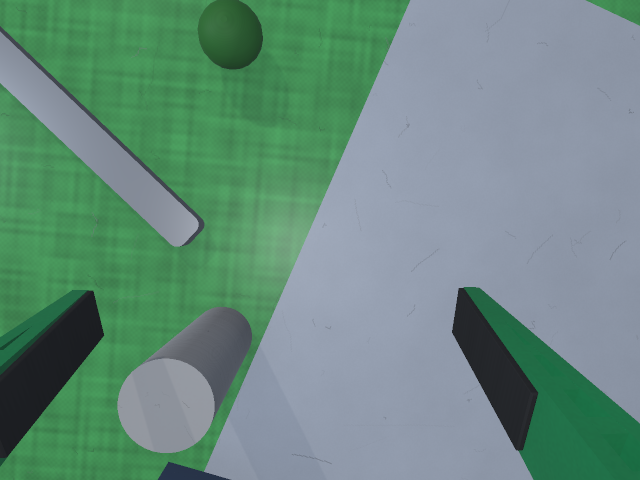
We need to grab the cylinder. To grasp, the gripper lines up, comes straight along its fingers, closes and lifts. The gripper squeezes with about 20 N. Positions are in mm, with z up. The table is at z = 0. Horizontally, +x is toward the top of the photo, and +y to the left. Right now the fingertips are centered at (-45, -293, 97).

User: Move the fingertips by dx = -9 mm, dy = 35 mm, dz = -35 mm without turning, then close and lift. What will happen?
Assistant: It slips out as the fingers close.
